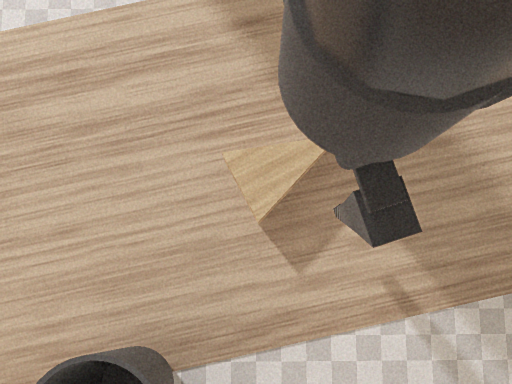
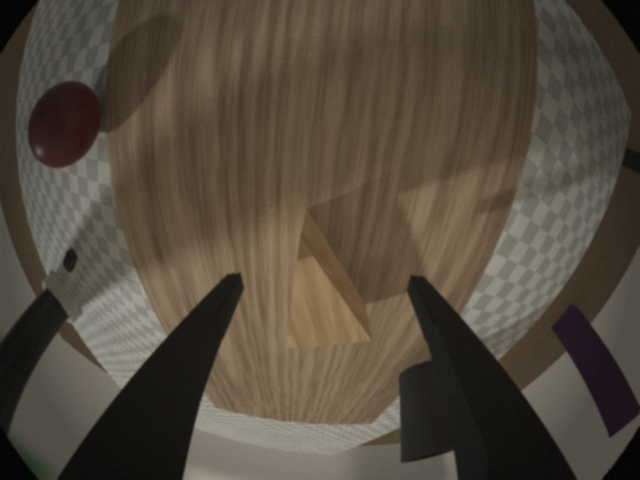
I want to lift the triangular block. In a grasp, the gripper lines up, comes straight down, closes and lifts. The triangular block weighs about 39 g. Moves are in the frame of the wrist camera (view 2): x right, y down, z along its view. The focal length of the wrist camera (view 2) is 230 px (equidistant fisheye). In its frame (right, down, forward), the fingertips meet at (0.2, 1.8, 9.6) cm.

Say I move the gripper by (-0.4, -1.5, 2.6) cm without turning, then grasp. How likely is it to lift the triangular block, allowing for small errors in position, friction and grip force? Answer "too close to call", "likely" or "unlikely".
likely
